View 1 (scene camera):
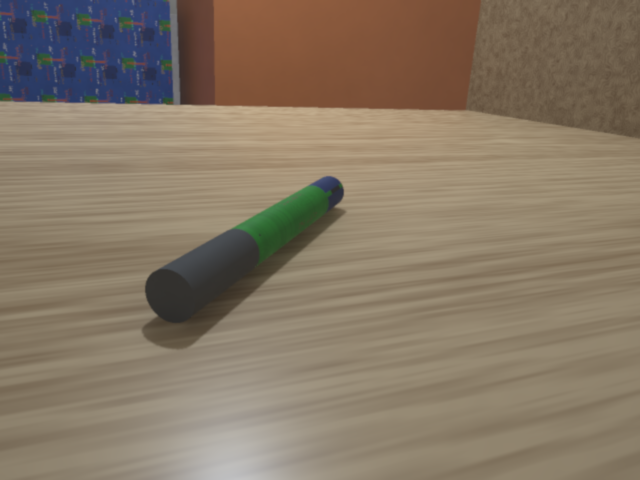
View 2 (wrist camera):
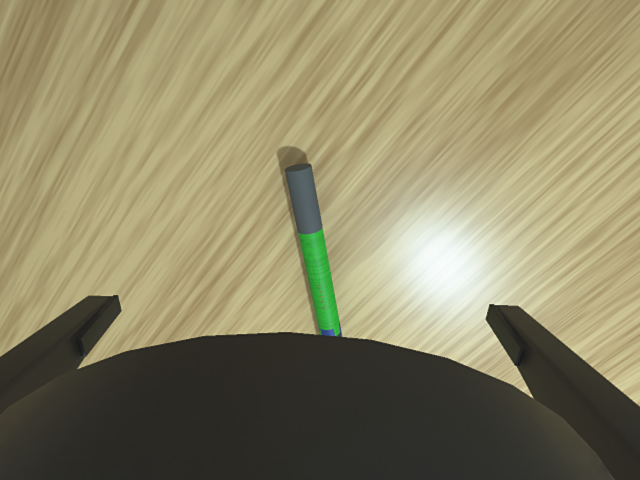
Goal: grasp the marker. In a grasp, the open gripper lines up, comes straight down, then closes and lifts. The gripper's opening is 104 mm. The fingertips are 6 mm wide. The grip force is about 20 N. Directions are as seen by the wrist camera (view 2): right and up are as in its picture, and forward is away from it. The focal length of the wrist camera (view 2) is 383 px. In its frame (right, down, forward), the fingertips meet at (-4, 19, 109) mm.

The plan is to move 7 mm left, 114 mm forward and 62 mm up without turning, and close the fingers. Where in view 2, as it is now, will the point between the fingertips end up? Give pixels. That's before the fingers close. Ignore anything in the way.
(300, 166)

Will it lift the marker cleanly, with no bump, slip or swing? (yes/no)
no

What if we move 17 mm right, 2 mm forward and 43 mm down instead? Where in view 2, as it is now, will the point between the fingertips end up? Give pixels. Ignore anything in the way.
(364, 452)

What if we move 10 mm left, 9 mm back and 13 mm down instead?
(265, 361)
